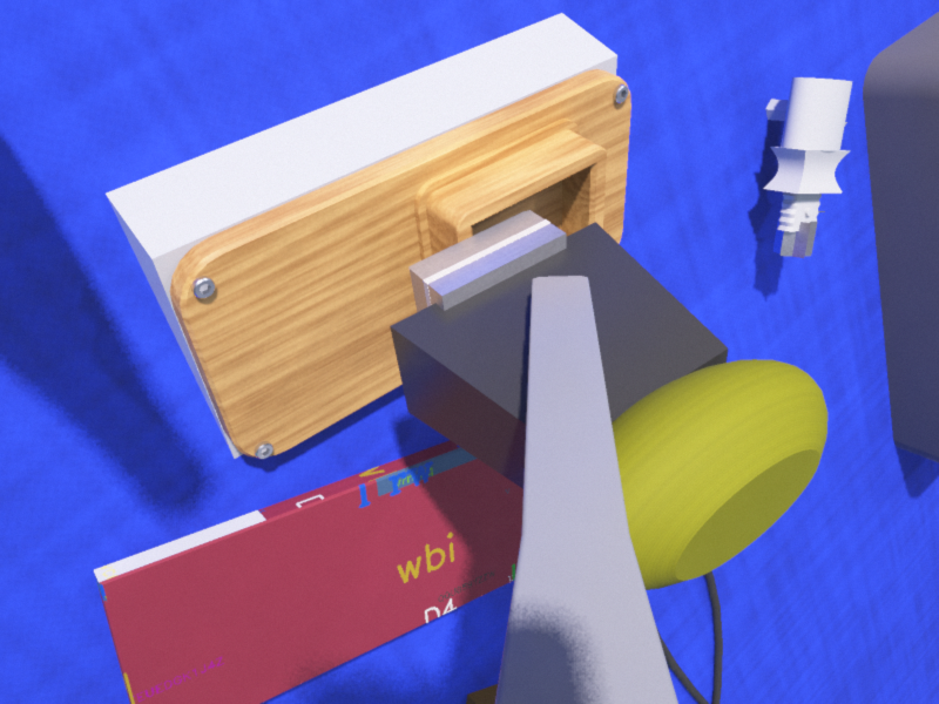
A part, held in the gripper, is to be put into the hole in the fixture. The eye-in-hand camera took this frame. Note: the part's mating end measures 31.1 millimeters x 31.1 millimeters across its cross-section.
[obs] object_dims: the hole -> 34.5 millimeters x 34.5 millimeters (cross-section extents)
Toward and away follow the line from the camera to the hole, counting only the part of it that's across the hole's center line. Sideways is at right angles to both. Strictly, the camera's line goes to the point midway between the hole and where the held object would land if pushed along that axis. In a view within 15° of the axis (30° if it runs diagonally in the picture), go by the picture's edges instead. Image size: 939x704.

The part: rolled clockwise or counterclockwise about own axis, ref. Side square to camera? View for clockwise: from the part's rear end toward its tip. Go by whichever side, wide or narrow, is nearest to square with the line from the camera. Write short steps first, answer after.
Across its tip, its midline runs from (418, 321) to (526, 266)
Square to the camera, that would run from (433, 344) to (515, 241)
So it's rolled about 34° clockwise
So: clockwise
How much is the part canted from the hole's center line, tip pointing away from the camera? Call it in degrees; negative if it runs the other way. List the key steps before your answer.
If it were straight, the part would be seen about 51° from end-on
It's seen about 47° from end-on
Its rear end leans 51 - 47 = 4° closer to the camera, so its tip points farther from the camera
So: +4
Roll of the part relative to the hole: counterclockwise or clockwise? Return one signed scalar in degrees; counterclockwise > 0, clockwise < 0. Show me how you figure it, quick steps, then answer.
Across its tip, its midline runs from (418, 321) to (526, 266)
Matched to the hole, that would run from (418, 321) to (526, 266)
So it's rolled about 0°
So: 0
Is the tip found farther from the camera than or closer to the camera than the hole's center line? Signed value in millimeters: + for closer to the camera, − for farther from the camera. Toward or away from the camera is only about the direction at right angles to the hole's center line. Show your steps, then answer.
Tip at (474, 293), hole at (537, 258)
Gap along the axis ≈ 1.3 mm
Pushed straight in, it lands at (470, 290)
Its miss has a component of 35.4 px closer to the camera
Scale that way ≈ 2.72 px/mm
Offset = 35.4 / 2.72 = 13.0 mm
So: +13.0
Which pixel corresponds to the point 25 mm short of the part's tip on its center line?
(544, 349)
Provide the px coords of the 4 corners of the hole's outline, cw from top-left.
(474, 227), (593, 167), (589, 284), (484, 345)
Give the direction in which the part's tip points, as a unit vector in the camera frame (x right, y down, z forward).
[-0.57, -0.50, 0.65]
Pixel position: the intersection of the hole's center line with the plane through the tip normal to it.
(541, 261)
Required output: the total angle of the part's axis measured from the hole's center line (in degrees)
3
